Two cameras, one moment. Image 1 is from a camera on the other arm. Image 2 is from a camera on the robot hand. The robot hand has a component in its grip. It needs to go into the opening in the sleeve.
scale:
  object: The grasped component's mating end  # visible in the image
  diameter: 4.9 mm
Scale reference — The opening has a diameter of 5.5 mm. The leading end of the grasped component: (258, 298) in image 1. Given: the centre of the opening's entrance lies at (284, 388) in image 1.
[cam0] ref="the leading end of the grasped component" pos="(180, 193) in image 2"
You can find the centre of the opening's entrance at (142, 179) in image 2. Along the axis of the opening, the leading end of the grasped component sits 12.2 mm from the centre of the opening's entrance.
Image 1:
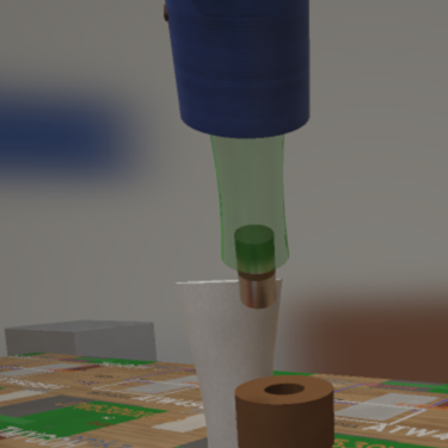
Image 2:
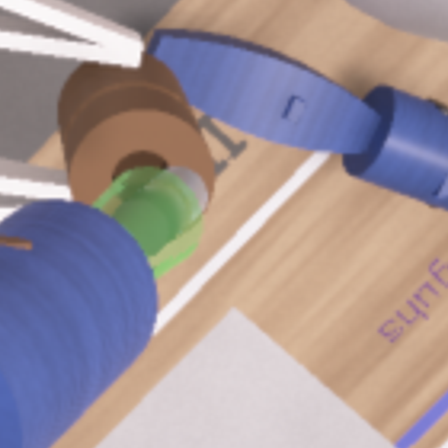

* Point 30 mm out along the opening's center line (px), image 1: (275, 160)
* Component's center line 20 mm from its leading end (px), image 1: (248, 155)
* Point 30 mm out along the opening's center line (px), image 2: (180, 307)
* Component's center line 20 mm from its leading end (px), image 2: (92, 269)
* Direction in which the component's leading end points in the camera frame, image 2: [0.47, -0.25, 0.84]
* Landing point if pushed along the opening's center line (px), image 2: (165, 149)
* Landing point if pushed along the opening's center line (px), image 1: (262, 385)
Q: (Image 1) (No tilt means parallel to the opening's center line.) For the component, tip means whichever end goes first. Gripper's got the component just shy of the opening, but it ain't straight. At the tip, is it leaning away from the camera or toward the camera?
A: Away
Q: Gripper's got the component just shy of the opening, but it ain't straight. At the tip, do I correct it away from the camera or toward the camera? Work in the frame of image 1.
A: Toward
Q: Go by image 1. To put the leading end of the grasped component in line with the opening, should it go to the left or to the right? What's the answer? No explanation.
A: Right
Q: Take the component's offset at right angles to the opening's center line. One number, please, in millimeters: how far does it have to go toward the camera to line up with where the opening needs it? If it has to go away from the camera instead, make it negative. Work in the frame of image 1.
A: +2.0 mm
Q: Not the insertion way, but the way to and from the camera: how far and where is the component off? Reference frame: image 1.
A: 2.0 mm too far from the camera
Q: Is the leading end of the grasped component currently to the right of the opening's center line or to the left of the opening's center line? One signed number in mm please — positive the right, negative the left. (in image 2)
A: +2.9
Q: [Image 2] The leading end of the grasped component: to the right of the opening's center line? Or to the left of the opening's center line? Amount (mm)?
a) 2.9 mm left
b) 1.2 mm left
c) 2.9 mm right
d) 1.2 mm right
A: c
